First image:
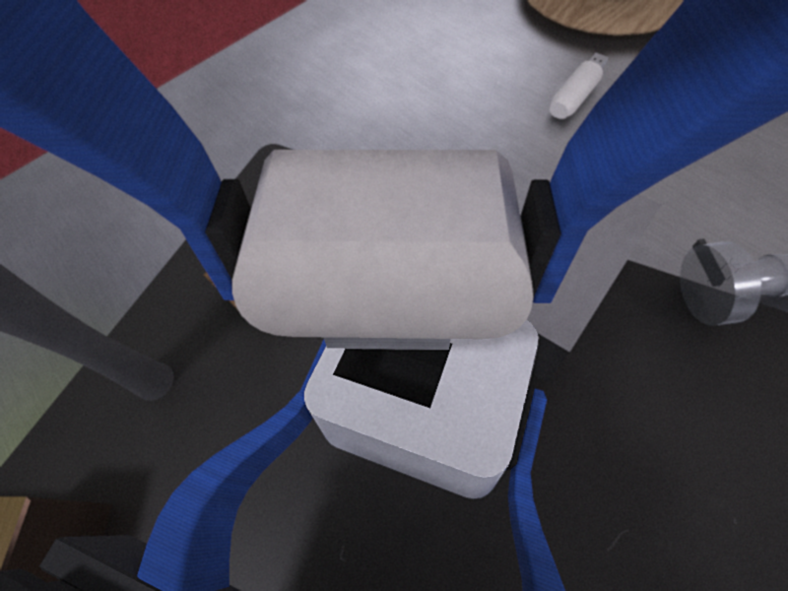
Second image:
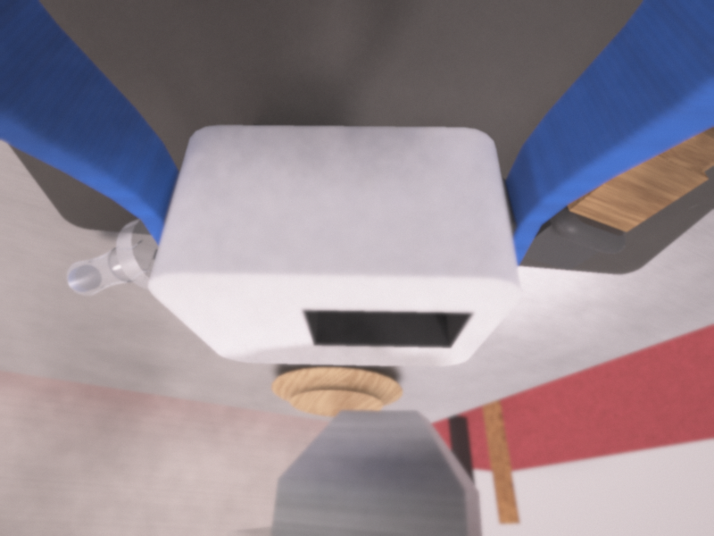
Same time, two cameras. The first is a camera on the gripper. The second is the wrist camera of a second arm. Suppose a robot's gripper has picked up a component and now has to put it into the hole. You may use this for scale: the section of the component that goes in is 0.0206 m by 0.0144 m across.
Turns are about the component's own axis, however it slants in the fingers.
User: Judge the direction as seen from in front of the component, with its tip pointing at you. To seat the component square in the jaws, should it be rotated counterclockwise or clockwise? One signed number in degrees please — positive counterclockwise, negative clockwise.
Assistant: 0.0
